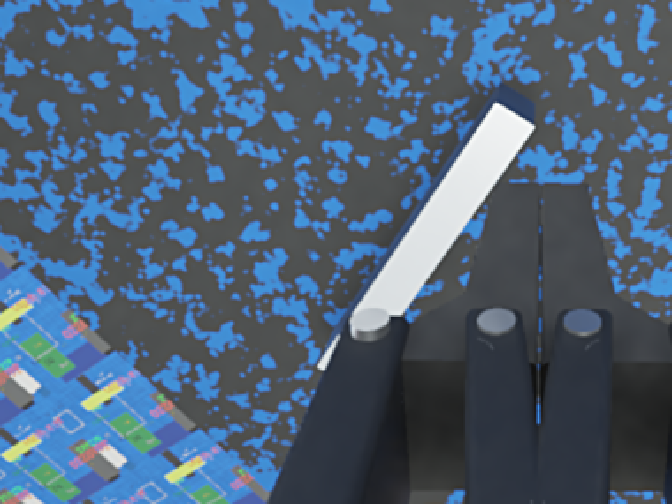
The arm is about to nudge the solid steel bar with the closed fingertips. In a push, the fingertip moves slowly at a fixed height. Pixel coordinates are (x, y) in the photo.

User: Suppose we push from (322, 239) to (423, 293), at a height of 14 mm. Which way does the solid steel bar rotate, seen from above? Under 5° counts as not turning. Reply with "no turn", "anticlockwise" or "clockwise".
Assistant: anticlockwise

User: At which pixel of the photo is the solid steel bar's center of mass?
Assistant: (424, 237)

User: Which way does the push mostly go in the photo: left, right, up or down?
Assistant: right
